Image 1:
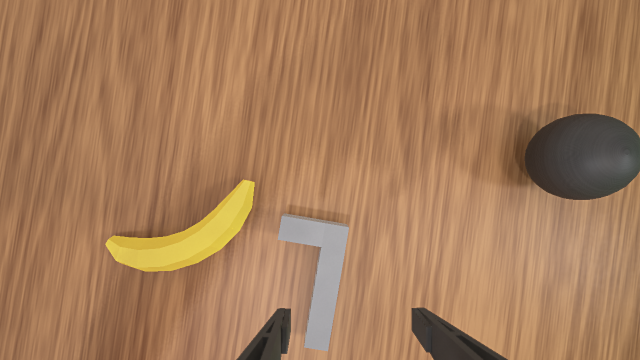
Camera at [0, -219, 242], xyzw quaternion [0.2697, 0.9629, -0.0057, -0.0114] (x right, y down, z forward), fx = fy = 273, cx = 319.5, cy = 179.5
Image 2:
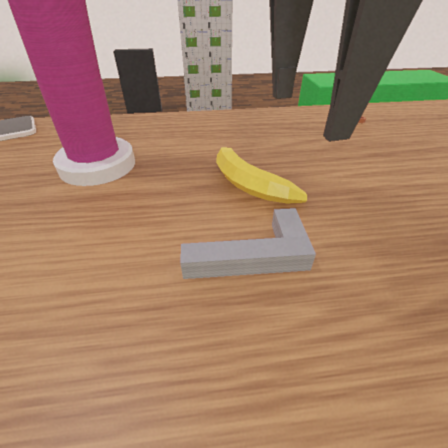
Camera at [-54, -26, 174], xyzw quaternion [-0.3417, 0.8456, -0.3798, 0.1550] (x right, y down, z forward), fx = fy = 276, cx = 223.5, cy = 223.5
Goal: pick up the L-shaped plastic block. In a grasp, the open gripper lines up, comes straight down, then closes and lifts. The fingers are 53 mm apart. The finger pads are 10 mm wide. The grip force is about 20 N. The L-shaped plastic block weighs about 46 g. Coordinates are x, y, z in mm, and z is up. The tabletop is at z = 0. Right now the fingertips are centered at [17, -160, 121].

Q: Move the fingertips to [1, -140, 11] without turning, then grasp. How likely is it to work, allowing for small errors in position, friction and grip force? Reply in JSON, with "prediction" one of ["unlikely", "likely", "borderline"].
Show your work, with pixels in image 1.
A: Open fingertips: [331, 265] and [394, 265]
Their height above the table: 11 mm
Way in: a finger hits the L-shaped plastic block at [329, 273].
Answer: {"prediction": "unlikely"}

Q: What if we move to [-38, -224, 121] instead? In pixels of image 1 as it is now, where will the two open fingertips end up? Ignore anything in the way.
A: [322, 131] and [440, 132]
